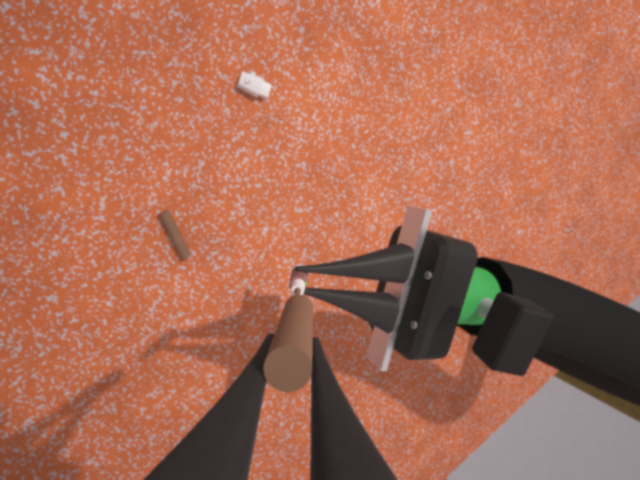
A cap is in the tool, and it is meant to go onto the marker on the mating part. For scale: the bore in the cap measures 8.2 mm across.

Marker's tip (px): (297, 295)
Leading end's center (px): (298, 308)
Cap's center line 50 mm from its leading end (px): (289, 357)
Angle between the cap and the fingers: 12.0°
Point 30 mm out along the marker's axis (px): (294, 317)
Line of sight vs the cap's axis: 15.3°
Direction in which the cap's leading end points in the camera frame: [-0.01, -0.07, 1.00]
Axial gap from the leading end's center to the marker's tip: 29.2 mm
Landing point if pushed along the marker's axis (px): (300, 288)

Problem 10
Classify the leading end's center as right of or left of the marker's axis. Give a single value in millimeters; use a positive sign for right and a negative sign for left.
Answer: 1.3

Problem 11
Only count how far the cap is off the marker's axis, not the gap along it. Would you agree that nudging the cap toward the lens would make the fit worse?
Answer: Yes

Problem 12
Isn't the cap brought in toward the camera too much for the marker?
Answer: Yes

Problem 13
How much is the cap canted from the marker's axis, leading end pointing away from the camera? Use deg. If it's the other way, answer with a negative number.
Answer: 4.9

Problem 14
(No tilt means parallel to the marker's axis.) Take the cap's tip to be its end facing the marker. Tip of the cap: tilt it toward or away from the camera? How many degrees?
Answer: Toward, 4.9°
